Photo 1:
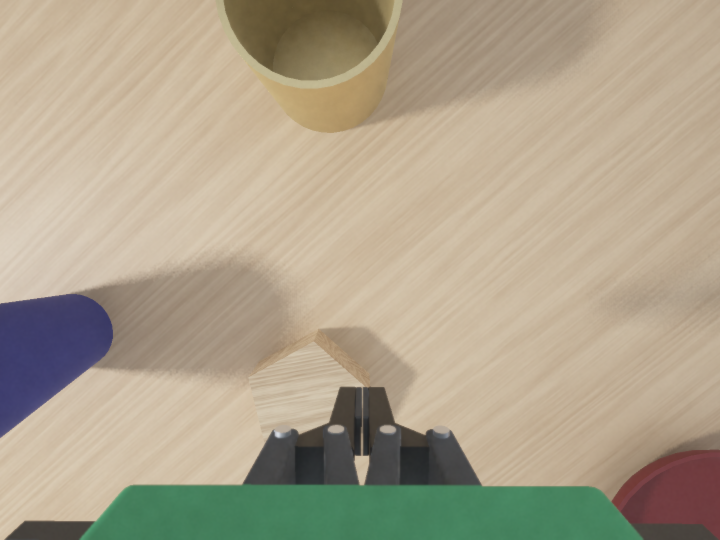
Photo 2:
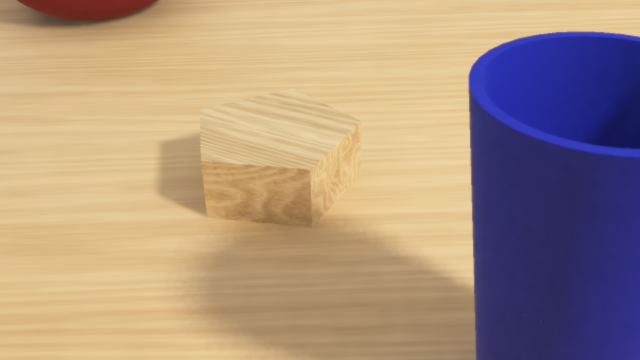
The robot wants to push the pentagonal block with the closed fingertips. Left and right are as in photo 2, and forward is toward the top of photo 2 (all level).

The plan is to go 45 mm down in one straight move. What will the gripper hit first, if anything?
Nothing
